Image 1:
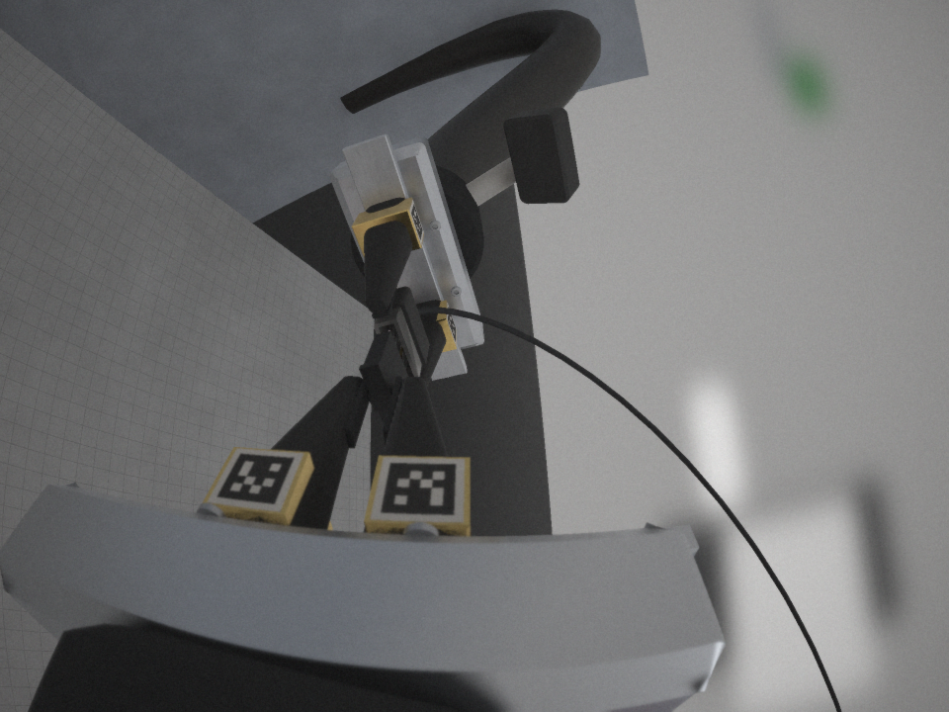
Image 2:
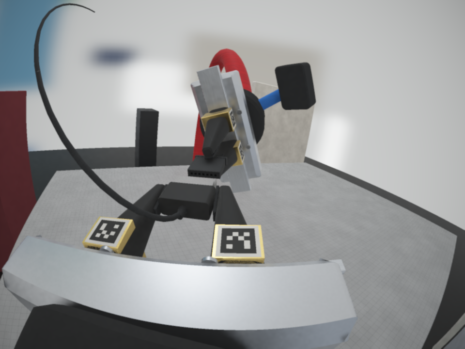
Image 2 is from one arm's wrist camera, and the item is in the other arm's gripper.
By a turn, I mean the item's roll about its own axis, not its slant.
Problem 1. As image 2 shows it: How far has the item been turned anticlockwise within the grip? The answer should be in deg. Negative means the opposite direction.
-15

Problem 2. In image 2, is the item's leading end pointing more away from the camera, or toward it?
Toward
